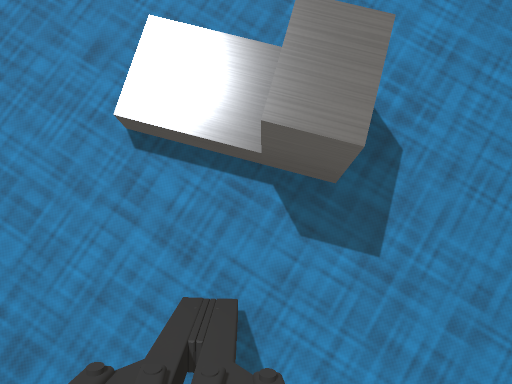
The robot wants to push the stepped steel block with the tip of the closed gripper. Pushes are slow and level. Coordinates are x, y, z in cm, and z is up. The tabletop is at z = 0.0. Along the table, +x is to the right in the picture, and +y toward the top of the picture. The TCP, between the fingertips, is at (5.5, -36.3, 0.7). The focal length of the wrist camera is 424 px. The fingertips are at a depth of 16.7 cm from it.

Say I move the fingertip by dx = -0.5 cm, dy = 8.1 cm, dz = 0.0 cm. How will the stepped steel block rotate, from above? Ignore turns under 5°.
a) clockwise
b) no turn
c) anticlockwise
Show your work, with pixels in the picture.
The push goes from (210, 311) to (203, 116).
In the picture, it goes mostly up.
The center of mass is at (273, 95). Projected to the push's height, it's at (273, 108).
The push's line passes left of the center of mass.
Pushing up, left of the center of mass, turns it clockwise.
Answer: a

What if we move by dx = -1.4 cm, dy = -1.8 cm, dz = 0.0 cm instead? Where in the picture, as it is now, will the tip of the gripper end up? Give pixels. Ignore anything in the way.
(172, 359)

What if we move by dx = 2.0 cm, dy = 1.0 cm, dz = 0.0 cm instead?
(259, 283)

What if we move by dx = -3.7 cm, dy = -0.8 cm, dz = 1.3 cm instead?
(103, 337)
